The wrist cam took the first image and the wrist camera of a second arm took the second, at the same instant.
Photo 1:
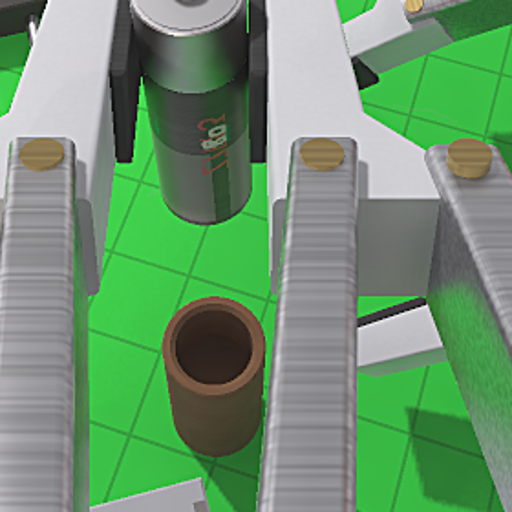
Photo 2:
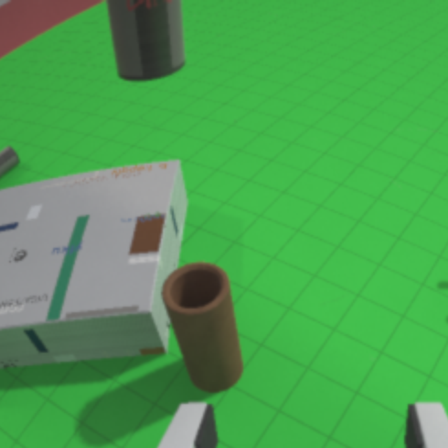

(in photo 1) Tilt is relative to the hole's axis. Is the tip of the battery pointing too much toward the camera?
Yes

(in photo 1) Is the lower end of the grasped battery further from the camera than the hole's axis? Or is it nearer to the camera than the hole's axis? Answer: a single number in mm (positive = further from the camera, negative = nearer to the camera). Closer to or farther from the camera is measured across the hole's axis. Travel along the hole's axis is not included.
1

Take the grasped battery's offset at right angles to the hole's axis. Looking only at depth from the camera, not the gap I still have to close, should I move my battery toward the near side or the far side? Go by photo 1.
Toward the near side.
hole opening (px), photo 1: (213, 345)
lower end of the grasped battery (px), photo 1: (206, 185)
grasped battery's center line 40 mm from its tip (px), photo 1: (191, 34)
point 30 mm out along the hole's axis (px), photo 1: (211, 291)
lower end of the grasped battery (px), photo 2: (151, 68)
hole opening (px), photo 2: (194, 286)
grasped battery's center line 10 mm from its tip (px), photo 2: (146, 26)
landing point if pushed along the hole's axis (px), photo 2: (197, 286)
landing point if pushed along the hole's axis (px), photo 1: (213, 341)
